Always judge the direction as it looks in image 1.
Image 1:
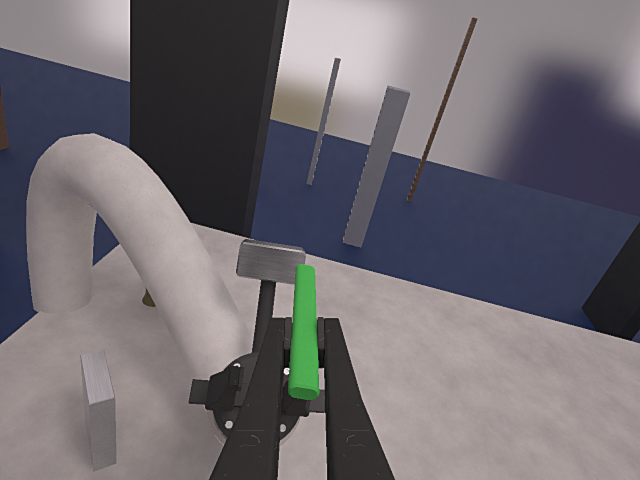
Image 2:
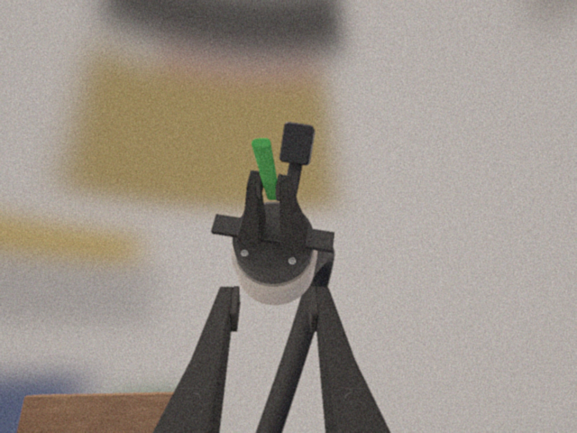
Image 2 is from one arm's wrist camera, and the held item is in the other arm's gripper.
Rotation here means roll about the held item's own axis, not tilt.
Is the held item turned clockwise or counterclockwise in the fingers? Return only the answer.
clockwise
